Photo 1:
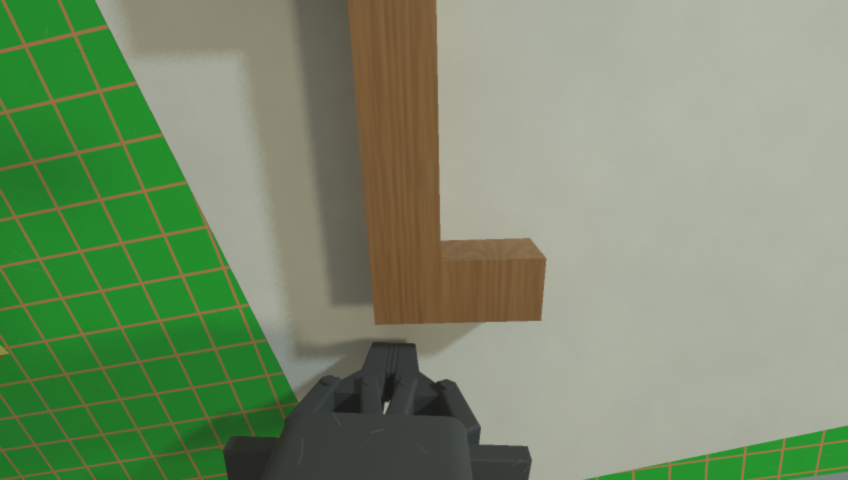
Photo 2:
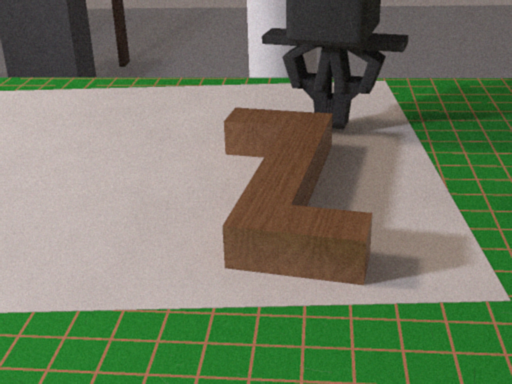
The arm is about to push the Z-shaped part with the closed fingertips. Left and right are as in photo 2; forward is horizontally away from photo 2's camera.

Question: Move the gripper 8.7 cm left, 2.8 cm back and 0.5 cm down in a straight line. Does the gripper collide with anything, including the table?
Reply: Yes.
